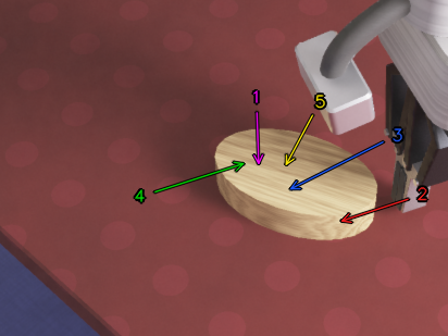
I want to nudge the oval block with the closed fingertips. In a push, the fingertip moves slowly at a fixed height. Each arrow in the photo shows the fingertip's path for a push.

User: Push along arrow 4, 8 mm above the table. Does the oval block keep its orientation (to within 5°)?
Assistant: No.
